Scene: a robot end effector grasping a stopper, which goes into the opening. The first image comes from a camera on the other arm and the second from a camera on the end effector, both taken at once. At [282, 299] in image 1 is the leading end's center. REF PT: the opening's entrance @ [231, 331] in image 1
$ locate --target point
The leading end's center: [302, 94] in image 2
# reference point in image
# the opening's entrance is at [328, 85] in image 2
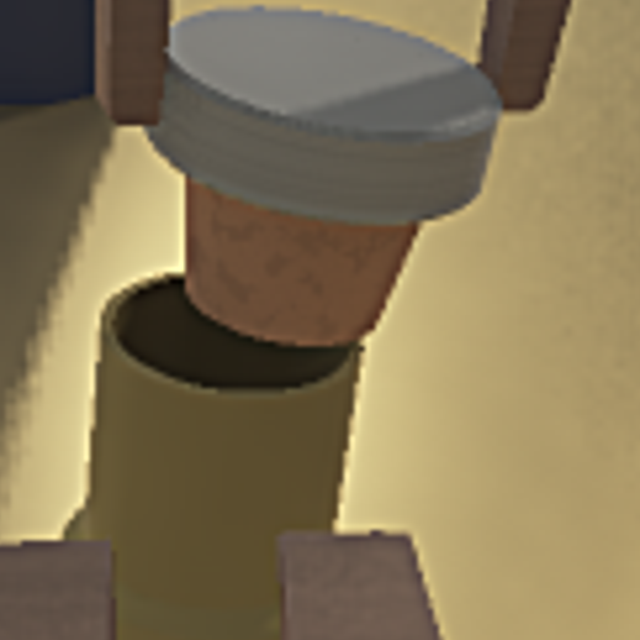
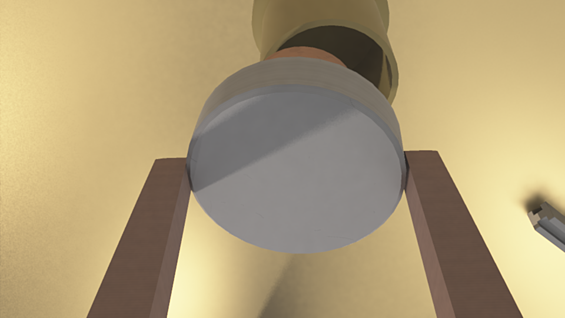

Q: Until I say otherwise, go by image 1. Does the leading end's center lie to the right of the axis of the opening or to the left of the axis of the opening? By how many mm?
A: right, 6.2 mm
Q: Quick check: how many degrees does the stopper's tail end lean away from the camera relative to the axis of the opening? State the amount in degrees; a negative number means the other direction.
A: +2.6
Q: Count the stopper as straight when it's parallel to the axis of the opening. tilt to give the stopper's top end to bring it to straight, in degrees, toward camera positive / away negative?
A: +2.6°
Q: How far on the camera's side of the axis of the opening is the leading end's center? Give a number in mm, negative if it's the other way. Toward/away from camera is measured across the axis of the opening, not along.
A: -2.2
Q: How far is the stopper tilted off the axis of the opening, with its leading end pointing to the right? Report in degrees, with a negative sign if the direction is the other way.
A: -3.8
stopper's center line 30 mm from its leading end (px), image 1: [326, 86]
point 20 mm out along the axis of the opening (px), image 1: [247, 194]
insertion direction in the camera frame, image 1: [-0.08, 0.82, 0.56]
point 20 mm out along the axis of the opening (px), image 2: [334, 130]
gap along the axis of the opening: 4.4 mm
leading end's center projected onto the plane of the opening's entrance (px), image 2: [302, 85]
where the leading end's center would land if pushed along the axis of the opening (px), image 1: [278, 328]
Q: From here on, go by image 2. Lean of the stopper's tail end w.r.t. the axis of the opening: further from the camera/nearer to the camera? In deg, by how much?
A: further, 0.8°
